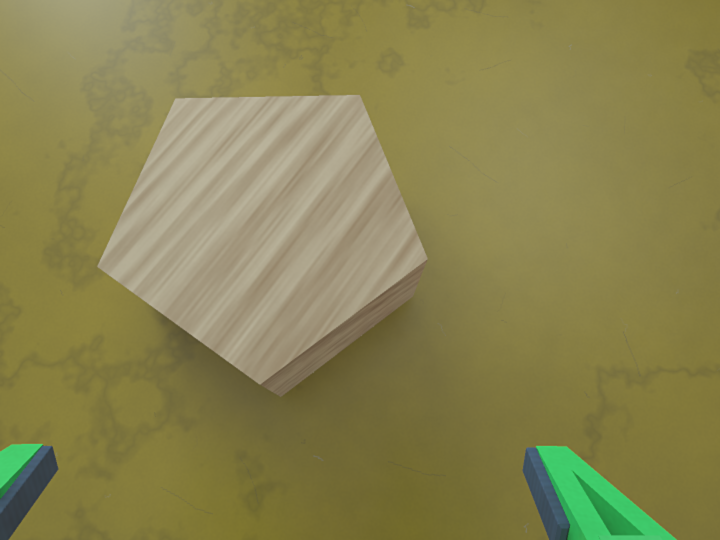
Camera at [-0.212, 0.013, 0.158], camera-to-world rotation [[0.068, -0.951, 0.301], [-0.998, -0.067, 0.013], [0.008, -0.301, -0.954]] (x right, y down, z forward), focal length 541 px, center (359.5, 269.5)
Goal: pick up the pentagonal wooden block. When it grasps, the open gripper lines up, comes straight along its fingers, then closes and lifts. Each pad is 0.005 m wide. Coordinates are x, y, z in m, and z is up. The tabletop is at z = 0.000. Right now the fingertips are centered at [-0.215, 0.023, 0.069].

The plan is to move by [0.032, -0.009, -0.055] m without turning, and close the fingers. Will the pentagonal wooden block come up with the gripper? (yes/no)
no
